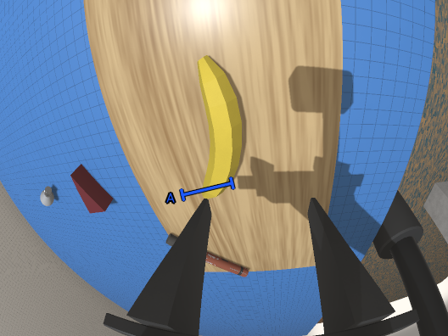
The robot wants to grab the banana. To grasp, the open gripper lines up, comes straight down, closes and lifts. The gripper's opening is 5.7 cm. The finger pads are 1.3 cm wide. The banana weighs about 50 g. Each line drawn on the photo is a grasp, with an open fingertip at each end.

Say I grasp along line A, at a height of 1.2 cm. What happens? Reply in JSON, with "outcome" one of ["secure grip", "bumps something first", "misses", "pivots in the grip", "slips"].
{"outcome": "bumps something first"}
